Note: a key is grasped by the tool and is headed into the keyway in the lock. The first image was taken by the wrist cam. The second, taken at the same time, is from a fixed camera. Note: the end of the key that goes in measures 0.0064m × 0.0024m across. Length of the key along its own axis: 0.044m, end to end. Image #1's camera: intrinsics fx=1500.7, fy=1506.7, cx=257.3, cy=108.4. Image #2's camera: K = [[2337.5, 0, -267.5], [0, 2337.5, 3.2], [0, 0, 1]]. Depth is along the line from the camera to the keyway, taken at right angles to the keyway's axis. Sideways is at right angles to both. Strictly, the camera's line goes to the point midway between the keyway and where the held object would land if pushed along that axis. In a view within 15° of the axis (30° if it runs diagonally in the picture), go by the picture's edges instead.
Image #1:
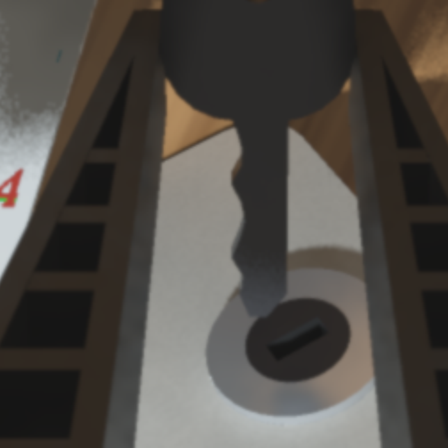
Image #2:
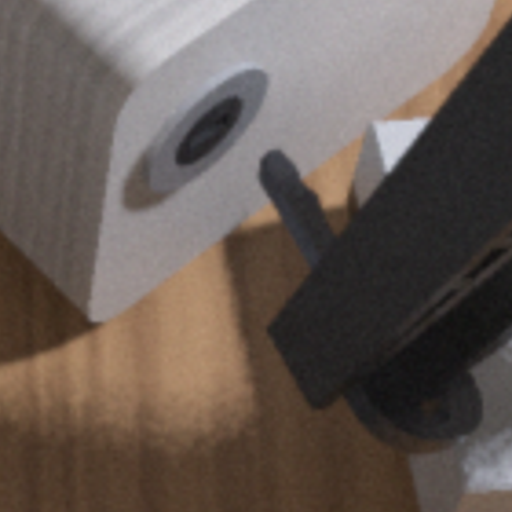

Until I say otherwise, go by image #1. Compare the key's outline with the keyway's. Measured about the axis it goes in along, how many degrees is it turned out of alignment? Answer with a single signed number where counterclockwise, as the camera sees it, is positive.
-25.9 degrees
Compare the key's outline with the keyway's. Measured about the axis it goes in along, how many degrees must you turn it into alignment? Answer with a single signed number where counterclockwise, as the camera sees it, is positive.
+25.9 degrees
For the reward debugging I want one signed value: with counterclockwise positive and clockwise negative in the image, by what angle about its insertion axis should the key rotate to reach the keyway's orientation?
25.9°
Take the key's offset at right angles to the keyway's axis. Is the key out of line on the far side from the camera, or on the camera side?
On the camera side, 1.0 mm.
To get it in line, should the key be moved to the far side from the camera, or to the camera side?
To the far side from the camera, 1.0 mm.
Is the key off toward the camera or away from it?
toward
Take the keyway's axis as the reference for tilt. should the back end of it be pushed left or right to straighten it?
left
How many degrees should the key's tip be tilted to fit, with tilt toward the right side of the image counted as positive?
14.0°
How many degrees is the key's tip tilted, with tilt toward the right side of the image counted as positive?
-14.0°
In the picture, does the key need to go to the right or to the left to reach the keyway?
It needs to go to the right.
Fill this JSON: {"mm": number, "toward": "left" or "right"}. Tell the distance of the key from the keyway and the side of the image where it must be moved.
{"mm": 3.3, "toward": "right"}
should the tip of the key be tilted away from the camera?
yes
